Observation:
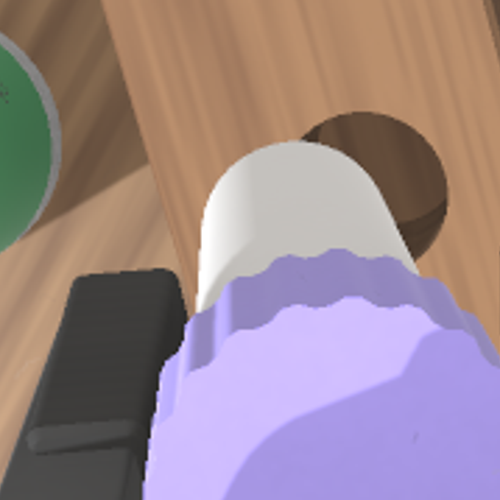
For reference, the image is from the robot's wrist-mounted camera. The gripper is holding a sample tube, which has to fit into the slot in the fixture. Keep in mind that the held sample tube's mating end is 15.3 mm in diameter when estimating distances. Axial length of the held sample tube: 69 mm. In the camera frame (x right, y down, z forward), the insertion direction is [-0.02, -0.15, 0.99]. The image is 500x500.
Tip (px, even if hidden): [295, 230]
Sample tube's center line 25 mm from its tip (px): [308, 295]
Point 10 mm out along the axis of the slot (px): [353, 213]
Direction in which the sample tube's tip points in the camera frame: [-0.19, -0.14, 0.97]
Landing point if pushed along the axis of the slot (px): [341, 168]
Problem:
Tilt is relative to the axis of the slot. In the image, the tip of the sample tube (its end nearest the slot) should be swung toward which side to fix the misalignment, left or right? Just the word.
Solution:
right
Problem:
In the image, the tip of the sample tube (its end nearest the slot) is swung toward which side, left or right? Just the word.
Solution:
left
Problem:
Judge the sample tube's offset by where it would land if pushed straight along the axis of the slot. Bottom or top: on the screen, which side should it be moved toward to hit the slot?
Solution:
bottom
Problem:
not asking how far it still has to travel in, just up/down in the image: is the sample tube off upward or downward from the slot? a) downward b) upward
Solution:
b
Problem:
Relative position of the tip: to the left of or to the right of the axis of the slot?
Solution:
Left
